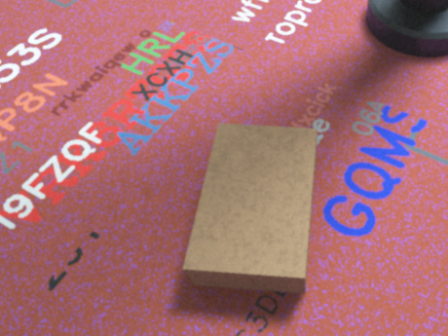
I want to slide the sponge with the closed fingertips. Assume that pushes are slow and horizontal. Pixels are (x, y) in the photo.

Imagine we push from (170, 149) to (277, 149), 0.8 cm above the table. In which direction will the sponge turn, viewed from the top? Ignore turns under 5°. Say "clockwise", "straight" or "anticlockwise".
clockwise
